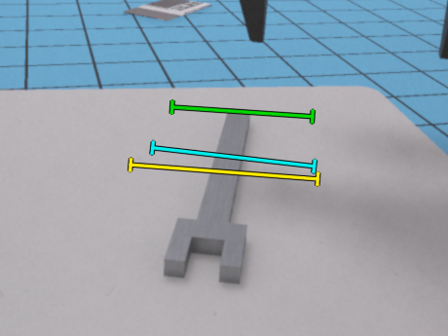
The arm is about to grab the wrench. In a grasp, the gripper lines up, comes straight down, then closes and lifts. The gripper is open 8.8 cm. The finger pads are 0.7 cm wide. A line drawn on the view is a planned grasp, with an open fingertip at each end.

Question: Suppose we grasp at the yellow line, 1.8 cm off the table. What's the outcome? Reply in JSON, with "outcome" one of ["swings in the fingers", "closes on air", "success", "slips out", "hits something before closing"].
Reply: {"outcome": "closes on air"}
